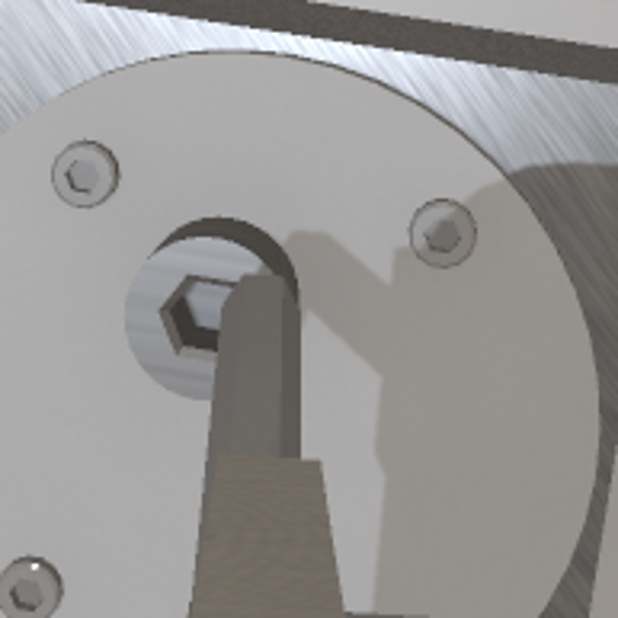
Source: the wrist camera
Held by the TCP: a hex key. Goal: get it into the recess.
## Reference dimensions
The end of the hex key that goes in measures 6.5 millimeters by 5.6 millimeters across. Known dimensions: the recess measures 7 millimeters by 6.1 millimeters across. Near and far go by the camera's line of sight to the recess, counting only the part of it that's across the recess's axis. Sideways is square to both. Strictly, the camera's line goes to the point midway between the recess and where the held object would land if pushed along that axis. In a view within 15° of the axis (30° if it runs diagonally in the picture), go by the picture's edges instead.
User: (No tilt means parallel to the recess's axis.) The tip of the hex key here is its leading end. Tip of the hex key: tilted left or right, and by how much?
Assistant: Left by 8.9°
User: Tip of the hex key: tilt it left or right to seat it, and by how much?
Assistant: Right by 8.9°
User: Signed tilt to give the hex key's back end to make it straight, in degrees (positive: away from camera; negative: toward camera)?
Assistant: -3.5°
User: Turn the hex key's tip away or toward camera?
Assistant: away
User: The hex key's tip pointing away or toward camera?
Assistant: toward
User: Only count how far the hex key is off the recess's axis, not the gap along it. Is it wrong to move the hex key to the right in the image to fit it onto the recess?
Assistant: Yes
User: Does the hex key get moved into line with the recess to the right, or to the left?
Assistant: left
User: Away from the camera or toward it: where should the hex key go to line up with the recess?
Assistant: Away from it
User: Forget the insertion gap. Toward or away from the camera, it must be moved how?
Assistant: Away from the camera
